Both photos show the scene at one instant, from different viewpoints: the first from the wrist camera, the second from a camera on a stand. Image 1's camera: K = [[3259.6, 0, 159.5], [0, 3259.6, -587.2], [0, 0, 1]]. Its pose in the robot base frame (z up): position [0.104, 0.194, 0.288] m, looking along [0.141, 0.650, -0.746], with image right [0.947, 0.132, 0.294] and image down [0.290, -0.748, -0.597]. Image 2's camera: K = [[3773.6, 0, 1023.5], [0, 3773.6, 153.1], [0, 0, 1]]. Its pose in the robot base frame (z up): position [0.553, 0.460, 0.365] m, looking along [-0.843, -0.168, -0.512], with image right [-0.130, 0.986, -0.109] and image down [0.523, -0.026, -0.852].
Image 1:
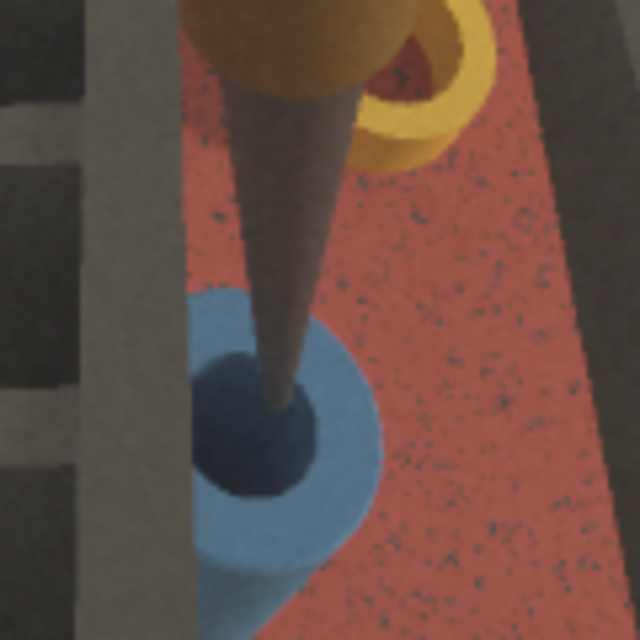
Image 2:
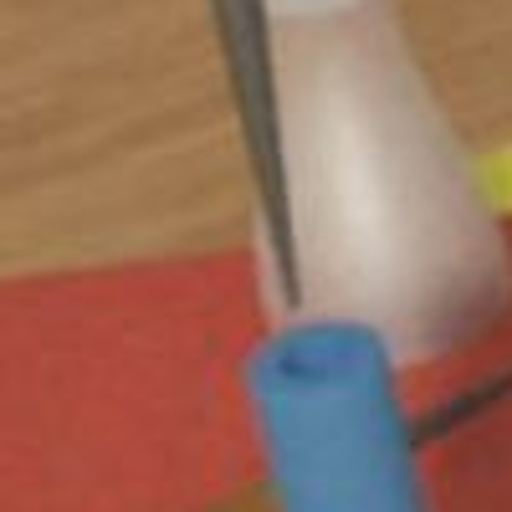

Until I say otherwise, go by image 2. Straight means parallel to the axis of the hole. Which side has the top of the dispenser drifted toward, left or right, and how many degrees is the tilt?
Right, 3°
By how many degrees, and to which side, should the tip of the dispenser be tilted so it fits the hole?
3° to the right
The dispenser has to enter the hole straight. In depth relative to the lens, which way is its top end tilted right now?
Away from the lens
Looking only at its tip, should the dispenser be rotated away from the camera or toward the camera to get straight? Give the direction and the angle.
Away from the camera, 18°
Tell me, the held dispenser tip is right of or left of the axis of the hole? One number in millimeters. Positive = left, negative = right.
+1.0
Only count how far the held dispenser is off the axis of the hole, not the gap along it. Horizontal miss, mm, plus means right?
-1.0 mm
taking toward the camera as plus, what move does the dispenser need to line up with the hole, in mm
+0.9 mm
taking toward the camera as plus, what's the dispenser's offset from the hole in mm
-0.9 mm
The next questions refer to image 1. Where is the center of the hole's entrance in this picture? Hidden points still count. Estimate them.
(247, 425)
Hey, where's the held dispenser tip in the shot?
(277, 397)
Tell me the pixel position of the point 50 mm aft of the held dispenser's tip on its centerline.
(293, 35)
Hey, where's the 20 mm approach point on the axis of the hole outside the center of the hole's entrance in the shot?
(353, 301)
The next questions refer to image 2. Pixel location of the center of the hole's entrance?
(315, 356)
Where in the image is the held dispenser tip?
(294, 307)
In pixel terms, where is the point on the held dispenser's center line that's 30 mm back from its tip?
(253, 86)
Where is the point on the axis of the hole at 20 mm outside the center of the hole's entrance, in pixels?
(283, 230)
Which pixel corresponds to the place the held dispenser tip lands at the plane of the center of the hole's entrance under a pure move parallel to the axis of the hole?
(306, 355)
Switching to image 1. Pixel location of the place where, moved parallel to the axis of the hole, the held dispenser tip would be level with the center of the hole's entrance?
(238, 442)
